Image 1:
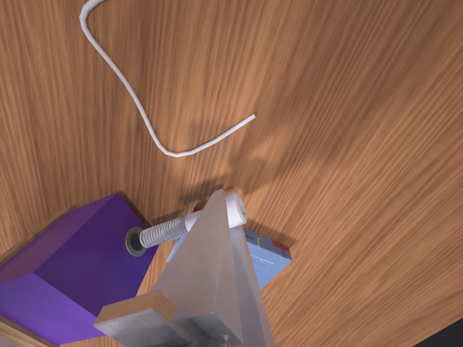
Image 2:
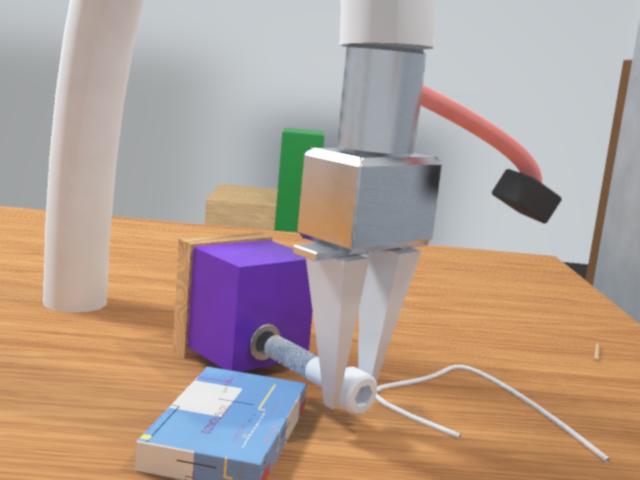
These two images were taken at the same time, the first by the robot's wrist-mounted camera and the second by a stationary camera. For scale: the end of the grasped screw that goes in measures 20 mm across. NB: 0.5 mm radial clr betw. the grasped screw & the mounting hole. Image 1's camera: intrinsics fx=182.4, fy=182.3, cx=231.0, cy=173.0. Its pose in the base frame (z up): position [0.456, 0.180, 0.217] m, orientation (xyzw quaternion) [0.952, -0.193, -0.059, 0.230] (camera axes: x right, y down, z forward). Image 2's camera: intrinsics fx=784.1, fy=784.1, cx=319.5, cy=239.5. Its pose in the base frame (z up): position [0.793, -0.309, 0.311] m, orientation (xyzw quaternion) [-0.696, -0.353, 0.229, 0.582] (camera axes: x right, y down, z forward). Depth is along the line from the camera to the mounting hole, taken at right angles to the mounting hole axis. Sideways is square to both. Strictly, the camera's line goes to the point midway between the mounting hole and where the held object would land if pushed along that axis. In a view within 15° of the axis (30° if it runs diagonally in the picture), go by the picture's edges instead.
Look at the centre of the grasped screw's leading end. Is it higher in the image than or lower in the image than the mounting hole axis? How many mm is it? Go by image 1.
0 mm

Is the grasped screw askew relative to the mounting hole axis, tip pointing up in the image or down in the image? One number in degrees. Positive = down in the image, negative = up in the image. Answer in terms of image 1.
0.2

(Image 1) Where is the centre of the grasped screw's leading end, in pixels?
(146, 238)

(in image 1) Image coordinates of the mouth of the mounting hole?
(138, 240)

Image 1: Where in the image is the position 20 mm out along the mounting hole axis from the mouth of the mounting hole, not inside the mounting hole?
(153, 235)

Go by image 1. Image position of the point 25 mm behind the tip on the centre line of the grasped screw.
(166, 231)

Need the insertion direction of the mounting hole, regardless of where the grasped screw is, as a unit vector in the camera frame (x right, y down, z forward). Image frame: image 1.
[-0.92, 0.34, 0.20]

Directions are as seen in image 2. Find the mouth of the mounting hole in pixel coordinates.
(265, 342)

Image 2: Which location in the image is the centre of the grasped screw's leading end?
(273, 346)

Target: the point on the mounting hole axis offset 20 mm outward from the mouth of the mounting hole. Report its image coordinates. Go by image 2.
(280, 350)

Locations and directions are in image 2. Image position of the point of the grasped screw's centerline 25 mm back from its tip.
(291, 356)

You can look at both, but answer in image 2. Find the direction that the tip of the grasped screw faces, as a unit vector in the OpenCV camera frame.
[-0.64, -0.23, 0.73]

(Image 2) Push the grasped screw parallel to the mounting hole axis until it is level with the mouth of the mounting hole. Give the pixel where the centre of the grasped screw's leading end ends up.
(265, 342)

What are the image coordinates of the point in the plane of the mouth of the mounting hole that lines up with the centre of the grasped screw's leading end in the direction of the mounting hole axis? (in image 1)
(137, 241)

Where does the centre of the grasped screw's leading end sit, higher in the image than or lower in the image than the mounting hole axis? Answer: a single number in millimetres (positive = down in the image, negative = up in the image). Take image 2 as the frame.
0
